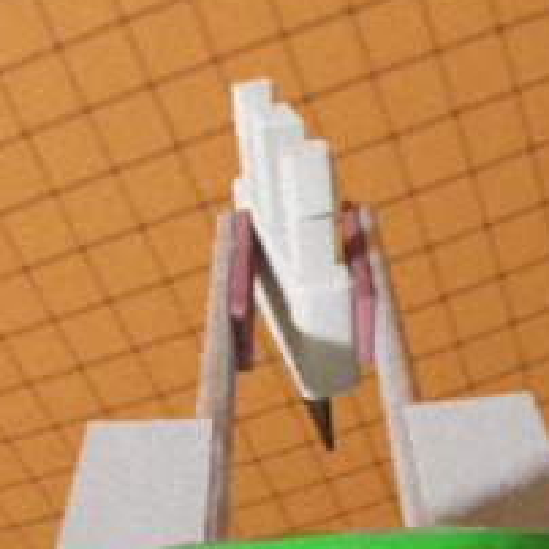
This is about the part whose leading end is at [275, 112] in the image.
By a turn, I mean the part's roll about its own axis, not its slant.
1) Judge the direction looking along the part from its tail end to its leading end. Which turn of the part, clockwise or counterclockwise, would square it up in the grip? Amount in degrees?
14 degrees counterclockwise

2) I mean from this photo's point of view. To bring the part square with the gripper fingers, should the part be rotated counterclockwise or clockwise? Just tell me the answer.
Clockwise

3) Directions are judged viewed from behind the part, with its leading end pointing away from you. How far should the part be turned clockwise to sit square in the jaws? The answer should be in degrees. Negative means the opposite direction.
-14

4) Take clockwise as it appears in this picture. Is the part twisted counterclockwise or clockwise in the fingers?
Counterclockwise
